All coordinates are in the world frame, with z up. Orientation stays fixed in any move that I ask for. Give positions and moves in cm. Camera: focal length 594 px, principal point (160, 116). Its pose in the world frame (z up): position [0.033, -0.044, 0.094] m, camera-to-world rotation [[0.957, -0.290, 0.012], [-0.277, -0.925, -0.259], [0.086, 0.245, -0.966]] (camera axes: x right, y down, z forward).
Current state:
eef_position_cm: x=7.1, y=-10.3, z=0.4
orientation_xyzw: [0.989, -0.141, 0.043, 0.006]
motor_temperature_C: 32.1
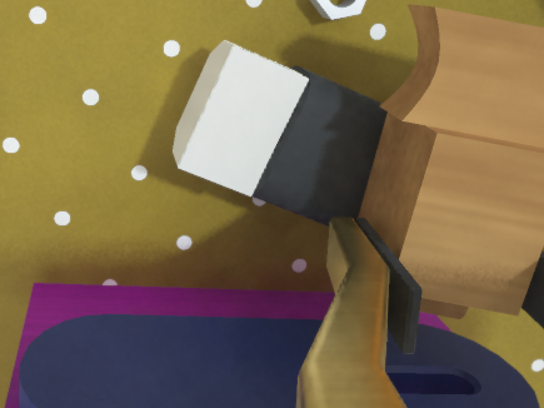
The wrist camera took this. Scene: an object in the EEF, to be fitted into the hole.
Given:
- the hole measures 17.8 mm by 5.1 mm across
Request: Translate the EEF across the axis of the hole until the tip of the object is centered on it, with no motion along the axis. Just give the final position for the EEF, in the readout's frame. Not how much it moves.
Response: x=6.9, y=-10.2, z=1.2

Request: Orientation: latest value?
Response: [0.989, -0.141, 0.043, 0.006]
